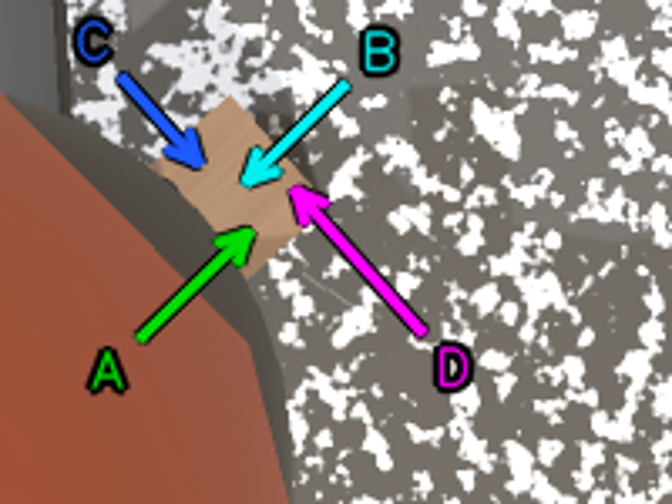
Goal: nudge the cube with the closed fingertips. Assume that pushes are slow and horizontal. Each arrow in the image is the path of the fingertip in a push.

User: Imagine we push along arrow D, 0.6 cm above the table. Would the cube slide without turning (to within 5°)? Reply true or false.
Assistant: false
